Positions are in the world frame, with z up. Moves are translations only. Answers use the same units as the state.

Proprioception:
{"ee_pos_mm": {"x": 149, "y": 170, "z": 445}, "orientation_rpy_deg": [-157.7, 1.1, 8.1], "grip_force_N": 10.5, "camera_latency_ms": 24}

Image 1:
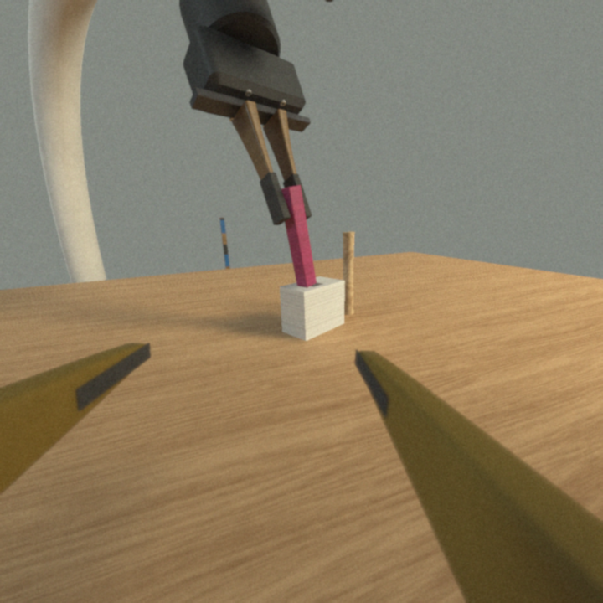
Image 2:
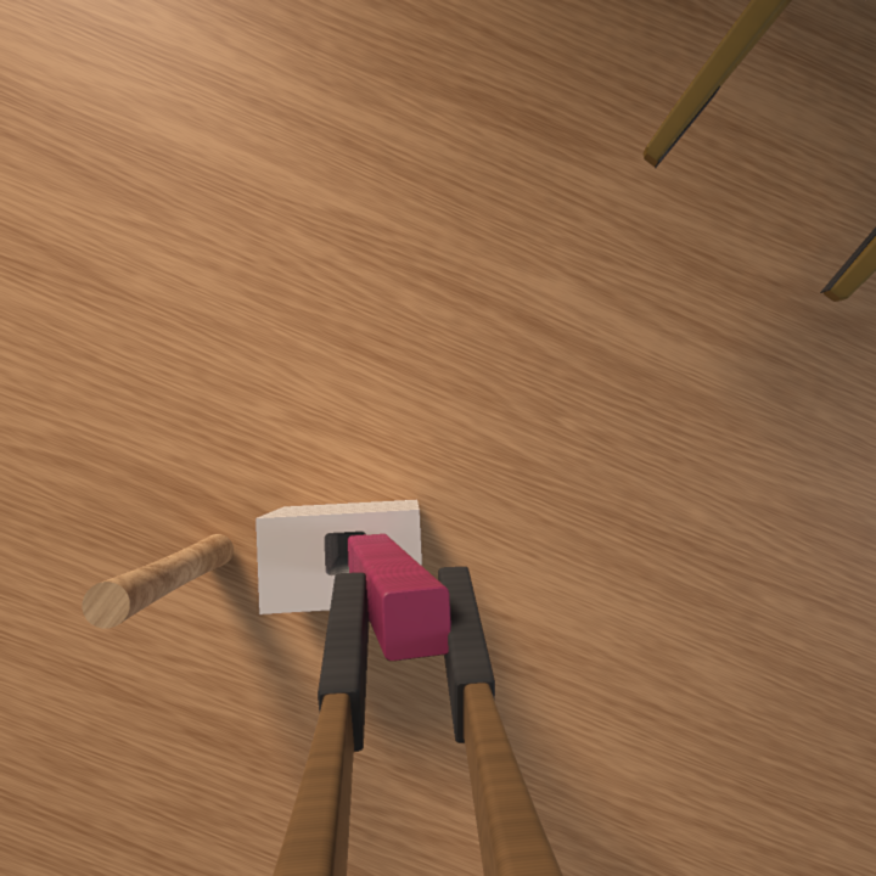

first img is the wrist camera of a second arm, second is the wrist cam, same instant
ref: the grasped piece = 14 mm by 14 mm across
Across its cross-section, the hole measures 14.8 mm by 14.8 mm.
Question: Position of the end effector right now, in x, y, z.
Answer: {"x": 149, "y": 170, "z": 445}
